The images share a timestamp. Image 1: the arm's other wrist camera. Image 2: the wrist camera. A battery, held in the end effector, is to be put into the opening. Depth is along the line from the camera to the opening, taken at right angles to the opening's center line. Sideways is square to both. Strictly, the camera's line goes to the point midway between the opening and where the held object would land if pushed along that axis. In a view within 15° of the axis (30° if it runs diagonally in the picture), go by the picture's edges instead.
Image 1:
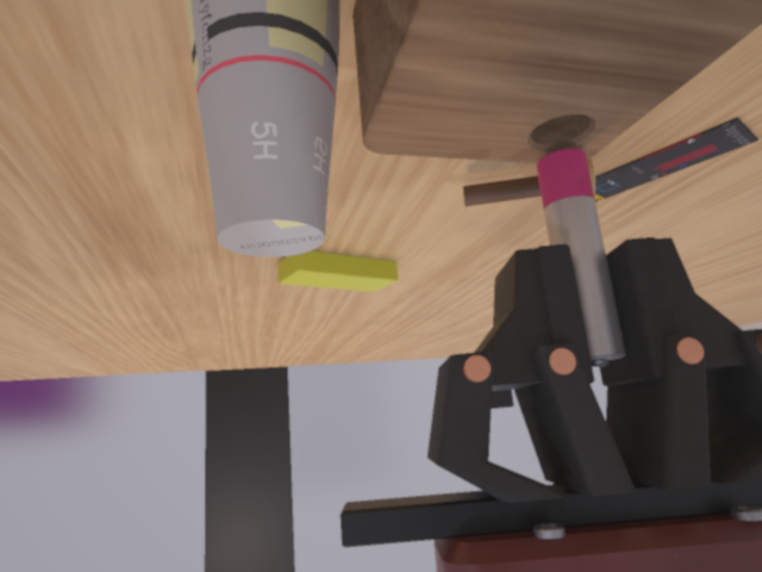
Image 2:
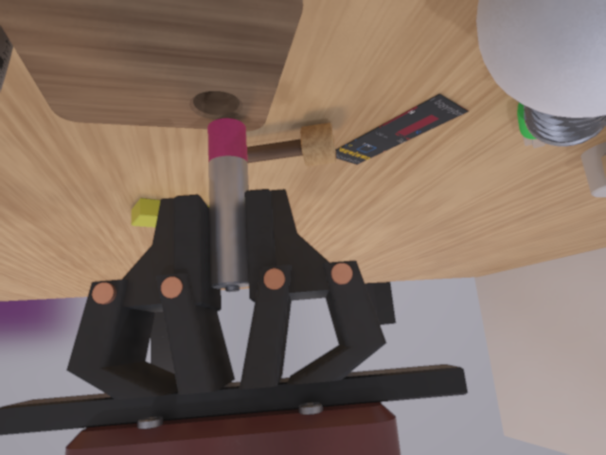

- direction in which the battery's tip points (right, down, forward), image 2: [-0.08, -0.97, 0.25]
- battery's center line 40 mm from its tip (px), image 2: (231, 270)
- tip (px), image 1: (560, 159)
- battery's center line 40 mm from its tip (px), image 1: (593, 339)
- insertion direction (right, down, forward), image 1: [-0.08, -0.96, 0.25]
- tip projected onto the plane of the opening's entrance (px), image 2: (226, 117)
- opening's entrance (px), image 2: (216, 106)
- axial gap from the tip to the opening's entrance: 3 mm
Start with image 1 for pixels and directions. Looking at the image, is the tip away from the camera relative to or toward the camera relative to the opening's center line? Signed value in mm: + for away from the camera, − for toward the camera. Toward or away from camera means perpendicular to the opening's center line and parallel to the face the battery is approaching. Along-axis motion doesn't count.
6
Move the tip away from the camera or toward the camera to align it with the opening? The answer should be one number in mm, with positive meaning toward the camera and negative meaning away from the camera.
6
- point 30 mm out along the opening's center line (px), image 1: (587, 269)
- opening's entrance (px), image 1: (560, 133)
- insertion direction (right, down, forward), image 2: [-0.08, -0.96, 0.25]
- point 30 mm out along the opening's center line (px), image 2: (220, 214)
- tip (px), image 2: (226, 126)
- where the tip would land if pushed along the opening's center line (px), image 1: (558, 147)
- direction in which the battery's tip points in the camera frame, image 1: [-0.08, -0.97, 0.25]
